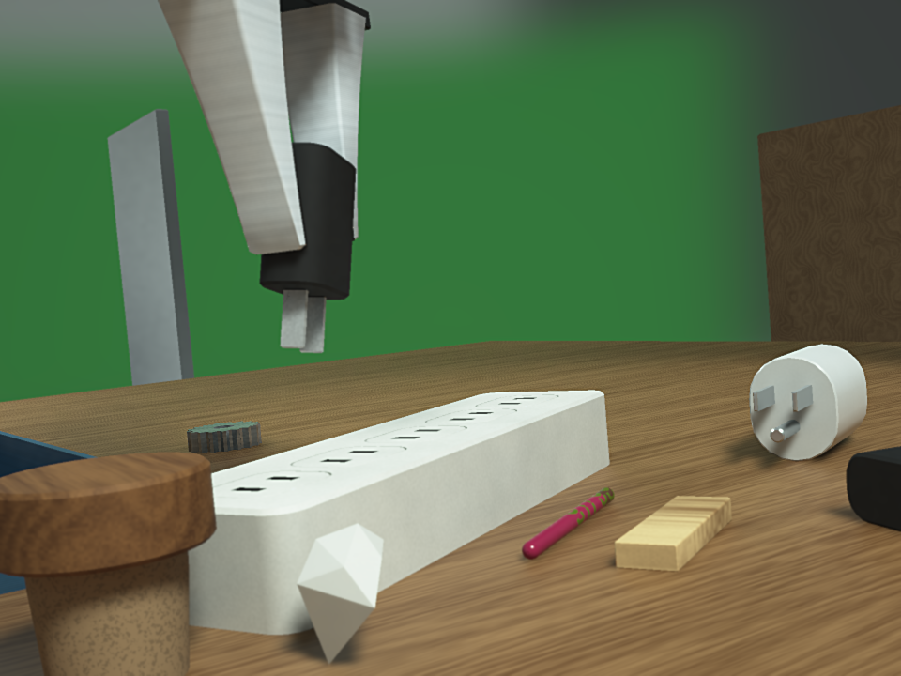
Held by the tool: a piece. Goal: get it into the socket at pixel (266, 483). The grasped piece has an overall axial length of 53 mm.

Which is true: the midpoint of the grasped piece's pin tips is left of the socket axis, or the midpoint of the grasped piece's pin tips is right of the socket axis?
Right
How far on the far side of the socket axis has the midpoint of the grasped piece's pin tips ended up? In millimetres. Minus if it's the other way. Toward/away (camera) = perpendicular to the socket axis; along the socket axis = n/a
+29.5
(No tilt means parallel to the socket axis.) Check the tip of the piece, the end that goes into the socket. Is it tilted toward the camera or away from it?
Toward the camera
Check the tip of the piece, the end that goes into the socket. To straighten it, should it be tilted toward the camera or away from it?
Away from it
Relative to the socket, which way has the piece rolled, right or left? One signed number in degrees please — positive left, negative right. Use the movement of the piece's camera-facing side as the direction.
-14
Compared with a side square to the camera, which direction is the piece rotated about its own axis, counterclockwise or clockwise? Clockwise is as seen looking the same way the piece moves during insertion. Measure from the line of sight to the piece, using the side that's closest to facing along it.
Clockwise
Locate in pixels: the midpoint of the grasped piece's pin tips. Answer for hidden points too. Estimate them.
(302, 350)
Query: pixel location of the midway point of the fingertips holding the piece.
(307, 247)
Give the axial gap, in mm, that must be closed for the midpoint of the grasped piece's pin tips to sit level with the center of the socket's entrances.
29.2 mm
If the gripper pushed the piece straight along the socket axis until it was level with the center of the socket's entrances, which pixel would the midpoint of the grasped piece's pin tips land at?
(312, 459)
